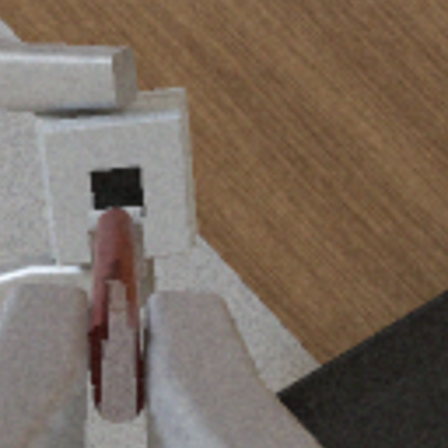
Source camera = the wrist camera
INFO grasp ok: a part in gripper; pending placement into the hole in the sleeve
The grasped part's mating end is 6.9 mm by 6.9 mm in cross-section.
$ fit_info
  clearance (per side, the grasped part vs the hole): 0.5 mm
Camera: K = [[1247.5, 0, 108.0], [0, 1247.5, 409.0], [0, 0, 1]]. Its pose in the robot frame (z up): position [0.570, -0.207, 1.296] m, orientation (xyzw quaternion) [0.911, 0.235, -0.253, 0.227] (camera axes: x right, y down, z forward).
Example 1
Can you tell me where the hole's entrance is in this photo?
[117, 193]
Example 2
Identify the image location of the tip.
[117, 232]
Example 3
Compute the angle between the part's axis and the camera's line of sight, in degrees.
13
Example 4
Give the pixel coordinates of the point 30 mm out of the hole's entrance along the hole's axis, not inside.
[117, 239]
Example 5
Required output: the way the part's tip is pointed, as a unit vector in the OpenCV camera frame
[0.01, -0.36, 0.93]
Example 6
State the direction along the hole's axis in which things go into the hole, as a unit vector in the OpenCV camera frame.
[0.01, -0.36, 0.93]
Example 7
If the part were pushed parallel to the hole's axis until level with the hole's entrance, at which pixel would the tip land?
[117, 195]
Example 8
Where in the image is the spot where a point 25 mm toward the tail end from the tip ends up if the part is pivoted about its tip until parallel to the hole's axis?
[117, 281]
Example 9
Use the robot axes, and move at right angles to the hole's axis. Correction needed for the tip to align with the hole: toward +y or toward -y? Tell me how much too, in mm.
0.3 mm +y
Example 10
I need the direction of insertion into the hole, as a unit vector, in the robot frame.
[-0.52, -0.21, -0.83]
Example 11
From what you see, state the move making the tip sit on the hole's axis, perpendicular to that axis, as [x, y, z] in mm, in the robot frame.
[-0.2, 0.3, 0.0]
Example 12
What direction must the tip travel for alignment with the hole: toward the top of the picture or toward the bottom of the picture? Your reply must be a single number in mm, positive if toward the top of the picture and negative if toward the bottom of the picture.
0.3
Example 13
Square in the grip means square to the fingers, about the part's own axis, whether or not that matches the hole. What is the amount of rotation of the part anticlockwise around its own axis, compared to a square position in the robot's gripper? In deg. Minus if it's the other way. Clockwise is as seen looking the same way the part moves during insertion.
9
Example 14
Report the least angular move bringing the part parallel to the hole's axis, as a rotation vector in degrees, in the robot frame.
[0, 0, 0]
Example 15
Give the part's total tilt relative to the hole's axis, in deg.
0
